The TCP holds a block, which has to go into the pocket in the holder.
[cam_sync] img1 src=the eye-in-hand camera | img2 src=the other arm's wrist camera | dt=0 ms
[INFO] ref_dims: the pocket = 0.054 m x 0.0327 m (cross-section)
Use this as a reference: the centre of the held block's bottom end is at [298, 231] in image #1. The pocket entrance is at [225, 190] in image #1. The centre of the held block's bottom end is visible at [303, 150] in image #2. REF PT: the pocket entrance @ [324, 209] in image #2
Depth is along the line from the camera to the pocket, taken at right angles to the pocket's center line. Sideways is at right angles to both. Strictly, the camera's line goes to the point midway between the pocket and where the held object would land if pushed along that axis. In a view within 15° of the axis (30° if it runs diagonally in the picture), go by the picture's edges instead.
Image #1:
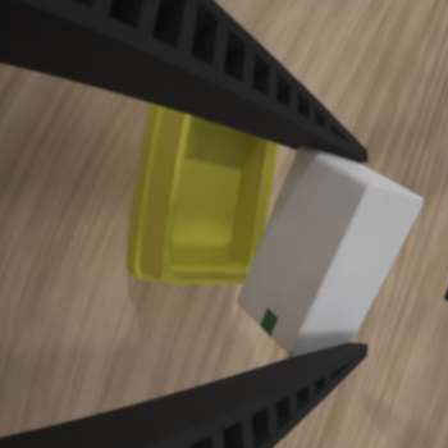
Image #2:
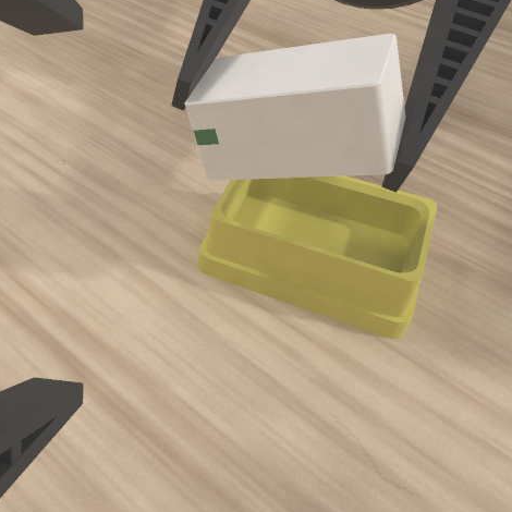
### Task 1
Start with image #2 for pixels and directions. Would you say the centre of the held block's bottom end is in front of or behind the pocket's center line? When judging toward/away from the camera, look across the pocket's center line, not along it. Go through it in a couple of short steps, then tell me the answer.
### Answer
Image #2: leading end at [303, 150], pocket at [324, 209]
Image #1: leading end at [298, 231], pocket at [225, 190]
Let g be the gap along the axis, d the offset away from image #2's camera, and s the offset to the right in image #2
s ≈ -10.1 mm
In image #2 it looks 14.6 mm out along the axis: 0.79 g + 0.62 d + 0.02 s = 14.6
In image #1 it looks 22.6 mm out along the axis: 0.6 g - 0.8 d = 22.6
Solving: g = 25.8 mm, d = -8.9 mm
Final answer: in front

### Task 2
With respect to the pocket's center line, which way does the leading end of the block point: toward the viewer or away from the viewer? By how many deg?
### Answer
toward, 1 deg

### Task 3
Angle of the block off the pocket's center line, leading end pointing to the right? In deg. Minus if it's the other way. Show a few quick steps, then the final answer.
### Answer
Leading end at [303, 150]
20 mm back along its center line: [290, 87]
If it were straight, that would be at [319, 88]
The difference has a component of 28.2 px to the left
At about 3.9 px/mm, that's 28.2 / 3.9 = 7.2 mm
Its back end leans asin(7.2 / 20) = 21° that way, so its leading end points to the right
Final answer: 21

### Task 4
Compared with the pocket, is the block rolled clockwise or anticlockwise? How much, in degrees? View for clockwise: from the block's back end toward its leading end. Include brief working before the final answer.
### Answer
Across its leading end, its midline runs from [221, 154] to [398, 145]
Matched to the pocket, that would run from [222, 153] to [397, 146]
So it's rolled about 1° anticlockwise
Final answer: anticlockwise, 1 deg
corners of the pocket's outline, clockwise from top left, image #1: [199, 96], [274, 123], [251, 273], [171, 272]
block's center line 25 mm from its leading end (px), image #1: [358, 275]
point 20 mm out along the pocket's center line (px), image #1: [266, 194]
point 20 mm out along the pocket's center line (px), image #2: [339, 157]
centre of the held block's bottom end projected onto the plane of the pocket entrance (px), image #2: [286, 218]
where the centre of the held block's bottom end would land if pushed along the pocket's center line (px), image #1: [244, 222]
